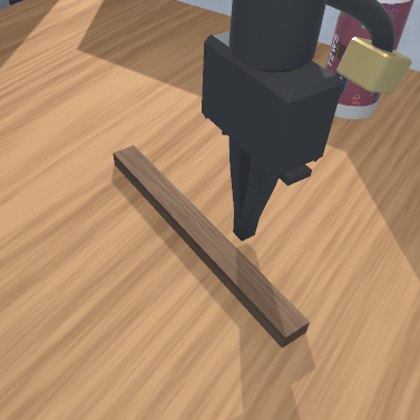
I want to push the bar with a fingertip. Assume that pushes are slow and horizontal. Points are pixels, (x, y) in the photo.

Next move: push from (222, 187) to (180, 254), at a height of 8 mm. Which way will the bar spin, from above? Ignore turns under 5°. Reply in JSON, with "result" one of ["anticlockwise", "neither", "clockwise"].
{"result": "neither"}
